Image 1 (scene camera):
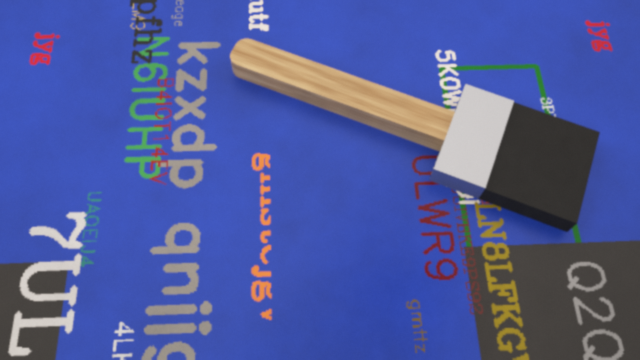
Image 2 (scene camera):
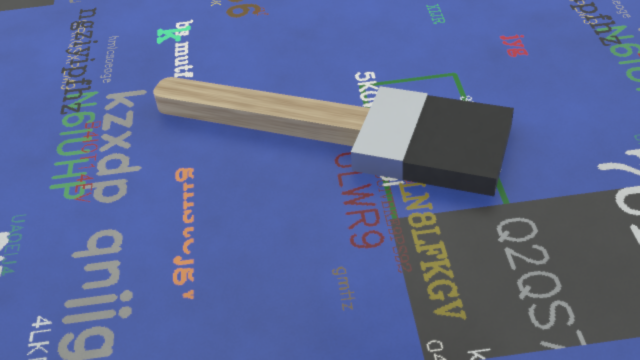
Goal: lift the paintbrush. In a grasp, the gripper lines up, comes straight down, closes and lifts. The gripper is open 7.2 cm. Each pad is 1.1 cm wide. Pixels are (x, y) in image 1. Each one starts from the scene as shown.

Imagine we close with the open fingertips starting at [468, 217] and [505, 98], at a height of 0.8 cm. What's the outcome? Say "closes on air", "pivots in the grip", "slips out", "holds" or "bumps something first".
holds

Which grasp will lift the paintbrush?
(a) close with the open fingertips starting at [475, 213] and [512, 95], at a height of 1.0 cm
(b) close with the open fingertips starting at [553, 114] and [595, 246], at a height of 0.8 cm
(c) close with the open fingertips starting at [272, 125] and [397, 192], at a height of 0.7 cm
(a)

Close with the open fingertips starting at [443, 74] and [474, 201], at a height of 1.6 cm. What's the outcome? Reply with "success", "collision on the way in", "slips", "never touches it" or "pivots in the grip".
never touches it

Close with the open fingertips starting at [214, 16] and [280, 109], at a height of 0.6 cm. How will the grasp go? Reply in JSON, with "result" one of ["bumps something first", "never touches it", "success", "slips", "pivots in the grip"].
{"result": "slips"}

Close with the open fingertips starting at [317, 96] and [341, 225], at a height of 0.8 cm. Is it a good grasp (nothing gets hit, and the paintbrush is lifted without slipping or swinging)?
No

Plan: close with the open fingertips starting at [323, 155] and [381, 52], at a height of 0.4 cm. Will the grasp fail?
No.

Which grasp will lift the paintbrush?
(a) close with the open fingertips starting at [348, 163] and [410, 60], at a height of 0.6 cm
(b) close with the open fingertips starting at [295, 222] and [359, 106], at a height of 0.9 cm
(a)
